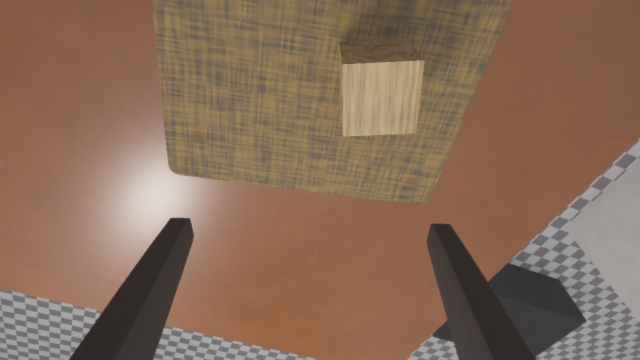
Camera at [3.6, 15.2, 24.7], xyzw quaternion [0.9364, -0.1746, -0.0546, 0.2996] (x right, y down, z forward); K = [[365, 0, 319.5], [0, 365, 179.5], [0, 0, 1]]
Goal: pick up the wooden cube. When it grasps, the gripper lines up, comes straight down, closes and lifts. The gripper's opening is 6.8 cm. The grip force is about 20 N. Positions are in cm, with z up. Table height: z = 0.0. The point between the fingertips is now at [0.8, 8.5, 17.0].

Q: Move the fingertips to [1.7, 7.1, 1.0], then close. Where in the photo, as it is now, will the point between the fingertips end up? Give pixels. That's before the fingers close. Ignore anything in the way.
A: [336, 74]

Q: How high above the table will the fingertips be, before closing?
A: 1.0 cm

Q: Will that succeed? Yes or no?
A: No
